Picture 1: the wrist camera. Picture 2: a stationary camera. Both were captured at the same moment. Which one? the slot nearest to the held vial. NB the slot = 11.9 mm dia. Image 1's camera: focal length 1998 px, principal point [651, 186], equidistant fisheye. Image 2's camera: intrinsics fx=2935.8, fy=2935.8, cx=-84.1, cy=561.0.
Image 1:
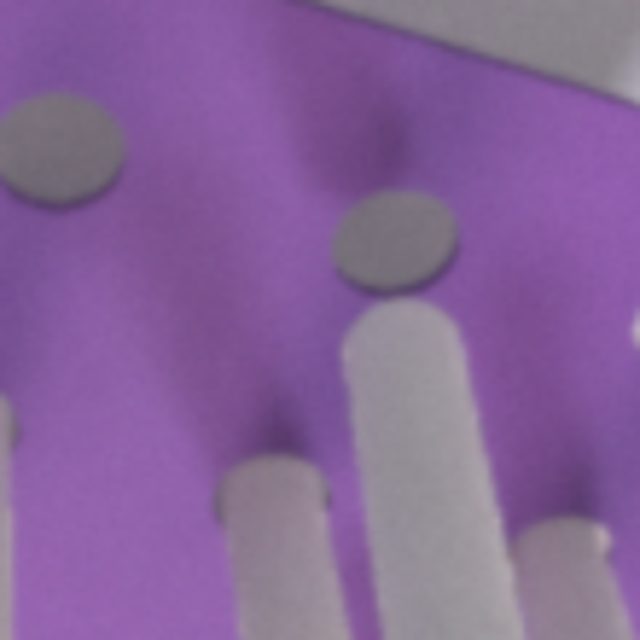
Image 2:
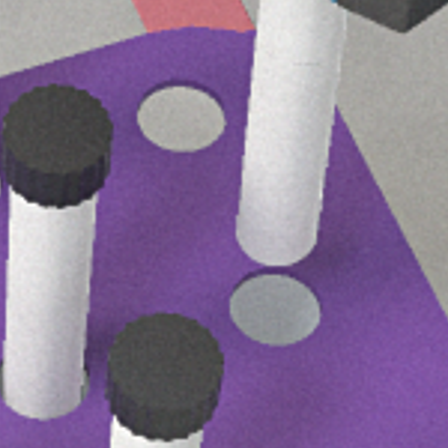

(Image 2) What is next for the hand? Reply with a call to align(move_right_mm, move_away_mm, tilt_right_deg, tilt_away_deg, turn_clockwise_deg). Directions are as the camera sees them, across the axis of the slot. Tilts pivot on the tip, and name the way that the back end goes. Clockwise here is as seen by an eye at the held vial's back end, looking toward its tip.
align(1.5, -0.8, 2, -2, 0)
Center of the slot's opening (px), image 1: [396, 245]
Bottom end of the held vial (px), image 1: [401, 342]
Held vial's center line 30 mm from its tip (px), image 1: [445, 587]
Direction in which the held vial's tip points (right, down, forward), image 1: [-0.20, -0.53, 0.82]
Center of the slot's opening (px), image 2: [275, 305]
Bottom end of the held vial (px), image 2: [275, 237]
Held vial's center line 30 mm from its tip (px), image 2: [294, 81]
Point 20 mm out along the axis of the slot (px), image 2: [292, 217]
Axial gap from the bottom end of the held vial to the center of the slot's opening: 13.9 mm
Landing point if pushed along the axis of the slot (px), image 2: [265, 298]
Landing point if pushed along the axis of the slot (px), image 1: [377, 248]
